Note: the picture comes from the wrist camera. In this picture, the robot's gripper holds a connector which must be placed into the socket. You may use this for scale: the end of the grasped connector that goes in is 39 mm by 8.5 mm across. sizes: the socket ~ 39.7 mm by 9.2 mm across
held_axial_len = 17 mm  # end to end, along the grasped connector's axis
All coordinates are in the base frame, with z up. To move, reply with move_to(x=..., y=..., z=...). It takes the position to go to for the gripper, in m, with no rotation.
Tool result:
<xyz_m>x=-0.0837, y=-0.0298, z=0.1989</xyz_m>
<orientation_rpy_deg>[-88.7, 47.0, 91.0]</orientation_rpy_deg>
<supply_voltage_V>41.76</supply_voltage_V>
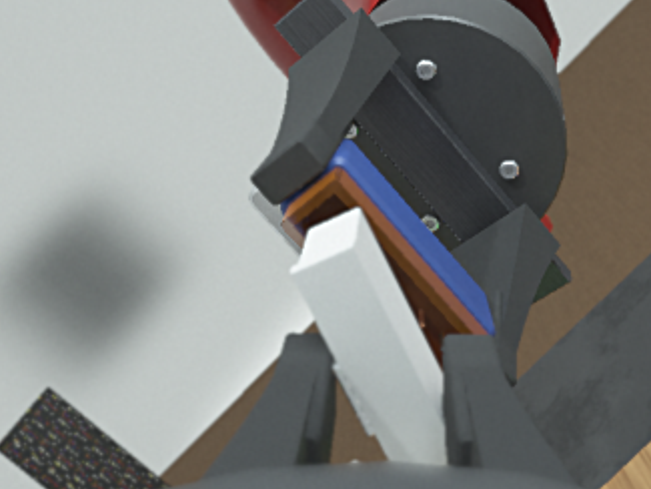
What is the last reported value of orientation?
[-88.7, 47.0, 91.0]

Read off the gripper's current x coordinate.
-0.0837 m
